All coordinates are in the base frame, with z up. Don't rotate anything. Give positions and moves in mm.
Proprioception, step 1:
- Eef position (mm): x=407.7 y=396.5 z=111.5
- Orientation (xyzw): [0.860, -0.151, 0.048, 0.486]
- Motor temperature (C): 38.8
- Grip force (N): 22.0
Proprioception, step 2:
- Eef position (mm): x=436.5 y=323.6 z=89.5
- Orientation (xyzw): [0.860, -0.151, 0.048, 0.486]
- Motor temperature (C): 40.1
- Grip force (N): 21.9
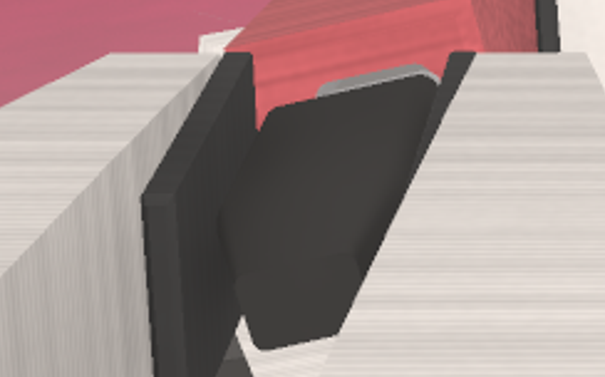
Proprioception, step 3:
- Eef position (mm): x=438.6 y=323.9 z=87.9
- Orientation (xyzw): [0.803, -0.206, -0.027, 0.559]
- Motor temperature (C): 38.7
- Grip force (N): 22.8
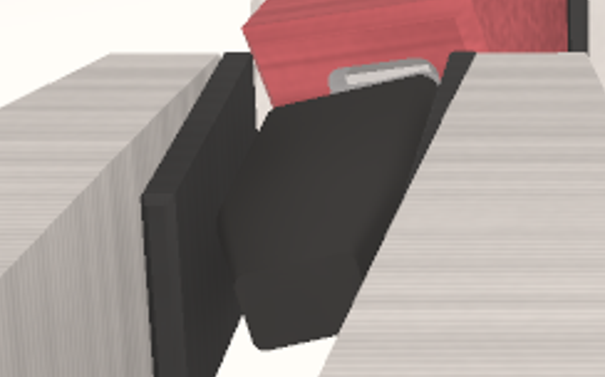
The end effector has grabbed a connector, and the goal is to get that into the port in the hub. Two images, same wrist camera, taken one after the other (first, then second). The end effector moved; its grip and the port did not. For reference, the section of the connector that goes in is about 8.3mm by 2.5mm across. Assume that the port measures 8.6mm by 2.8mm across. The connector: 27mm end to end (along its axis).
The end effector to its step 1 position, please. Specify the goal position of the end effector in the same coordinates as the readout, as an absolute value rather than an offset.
x=407.7 y=396.5 z=111.5
